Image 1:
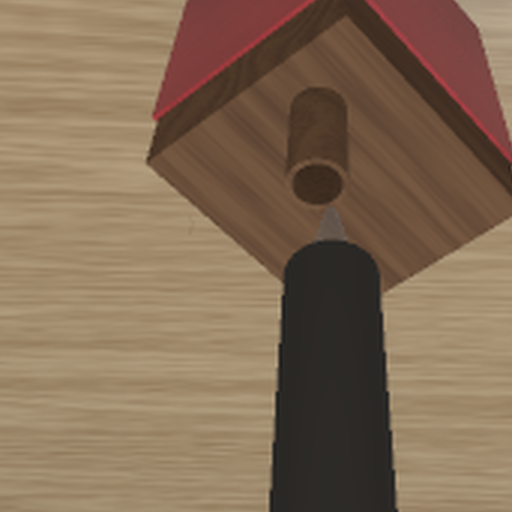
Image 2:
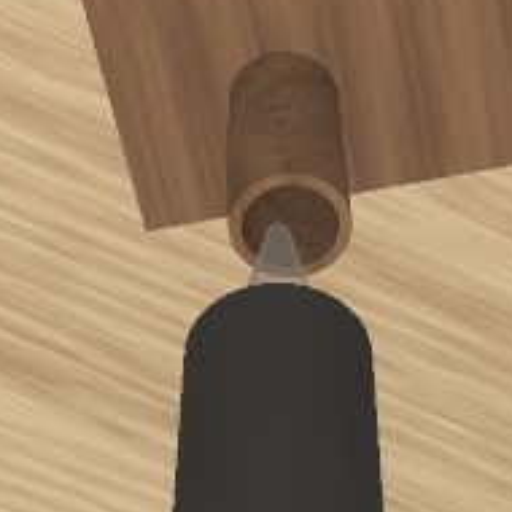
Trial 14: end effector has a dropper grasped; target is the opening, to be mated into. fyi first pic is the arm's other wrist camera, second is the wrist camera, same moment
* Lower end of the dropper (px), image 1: (331, 210)
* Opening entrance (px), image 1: (317, 184)
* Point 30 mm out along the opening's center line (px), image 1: (315, 296)
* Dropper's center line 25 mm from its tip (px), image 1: (331, 301)
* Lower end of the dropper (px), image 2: (278, 230)
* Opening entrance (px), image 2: (290, 226)
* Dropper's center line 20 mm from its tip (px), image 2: (278, 364)
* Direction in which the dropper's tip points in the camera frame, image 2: [0.00, -0.48, 0.88]
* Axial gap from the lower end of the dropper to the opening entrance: 5.3 mm
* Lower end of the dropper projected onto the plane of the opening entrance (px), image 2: (276, 200)
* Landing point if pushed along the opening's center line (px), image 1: (331, 193)

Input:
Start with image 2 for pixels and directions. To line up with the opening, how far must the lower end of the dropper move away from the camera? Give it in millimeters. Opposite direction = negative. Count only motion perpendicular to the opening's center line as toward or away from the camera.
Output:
3.2

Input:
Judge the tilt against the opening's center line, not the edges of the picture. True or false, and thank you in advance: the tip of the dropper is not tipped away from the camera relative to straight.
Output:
True

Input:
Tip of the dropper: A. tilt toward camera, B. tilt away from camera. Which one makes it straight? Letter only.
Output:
B

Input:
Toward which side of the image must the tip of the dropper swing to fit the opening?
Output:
Left

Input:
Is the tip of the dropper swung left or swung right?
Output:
It's swung right.
